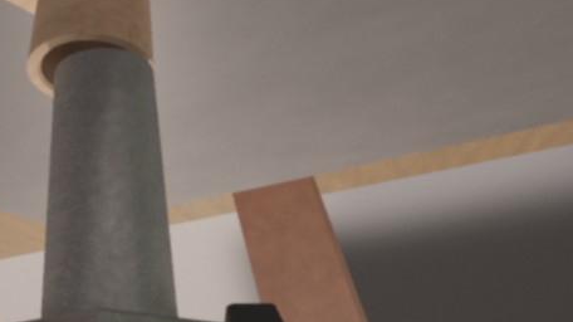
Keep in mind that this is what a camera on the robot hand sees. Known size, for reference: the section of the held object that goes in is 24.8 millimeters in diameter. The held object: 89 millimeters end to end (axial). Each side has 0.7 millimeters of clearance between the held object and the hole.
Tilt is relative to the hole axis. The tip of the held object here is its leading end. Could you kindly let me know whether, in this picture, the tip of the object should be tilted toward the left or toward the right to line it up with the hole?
The tip should be tilted toward the right.
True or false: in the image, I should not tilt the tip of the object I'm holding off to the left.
True
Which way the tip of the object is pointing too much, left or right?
It points too much to the left.
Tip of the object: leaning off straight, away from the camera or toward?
Toward
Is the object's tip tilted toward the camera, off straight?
Yes.
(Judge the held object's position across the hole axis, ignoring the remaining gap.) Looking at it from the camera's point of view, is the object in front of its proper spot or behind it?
front
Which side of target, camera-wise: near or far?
Near.
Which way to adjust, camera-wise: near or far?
Far.
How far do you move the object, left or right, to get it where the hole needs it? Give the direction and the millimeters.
3.6 mm left
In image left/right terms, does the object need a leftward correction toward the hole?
Yes
